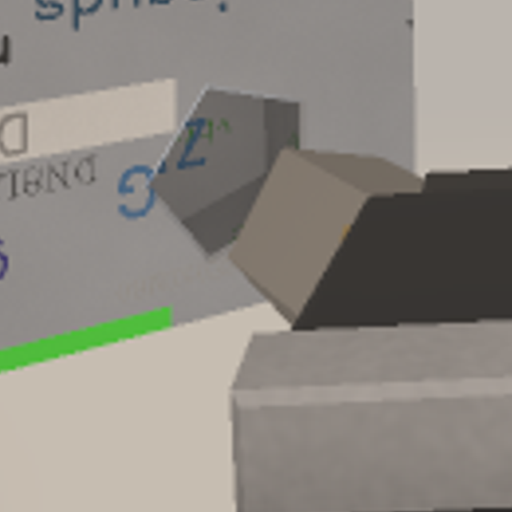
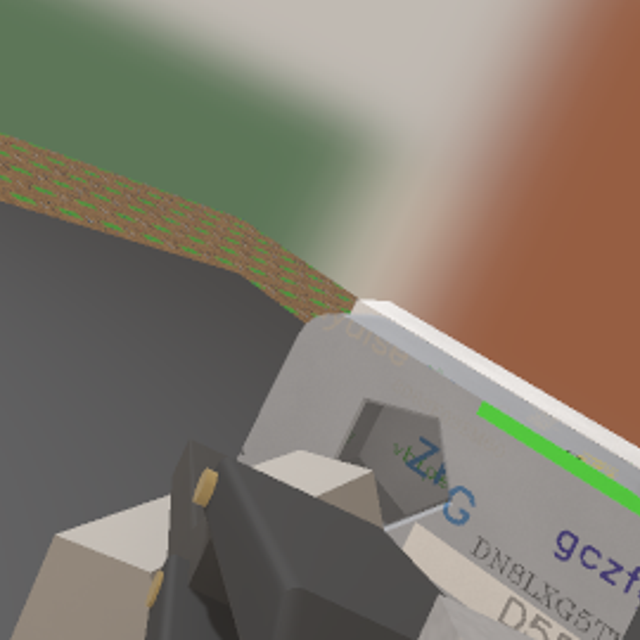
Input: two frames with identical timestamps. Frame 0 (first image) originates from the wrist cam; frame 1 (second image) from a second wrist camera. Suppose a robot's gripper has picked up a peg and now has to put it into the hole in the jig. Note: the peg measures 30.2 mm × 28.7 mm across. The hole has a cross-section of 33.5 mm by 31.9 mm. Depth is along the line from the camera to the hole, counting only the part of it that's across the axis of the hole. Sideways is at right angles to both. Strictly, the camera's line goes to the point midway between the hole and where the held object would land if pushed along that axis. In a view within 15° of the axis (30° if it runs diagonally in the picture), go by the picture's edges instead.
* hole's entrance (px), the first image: x=235, y=167
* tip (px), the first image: x=316, y=231
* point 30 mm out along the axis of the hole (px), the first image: x=289, y=215
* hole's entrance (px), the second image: x=392, y=463
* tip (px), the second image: x=329, y=516
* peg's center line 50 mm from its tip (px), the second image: x=224, y=570
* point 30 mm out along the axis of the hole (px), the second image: x=356, y=477
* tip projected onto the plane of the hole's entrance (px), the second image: x=395, y=485
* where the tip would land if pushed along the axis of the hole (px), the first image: x=219, y=147

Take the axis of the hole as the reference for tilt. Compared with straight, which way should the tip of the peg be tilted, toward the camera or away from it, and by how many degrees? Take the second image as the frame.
Away from the camera, 3.4°

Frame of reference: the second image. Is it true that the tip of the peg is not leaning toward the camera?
No
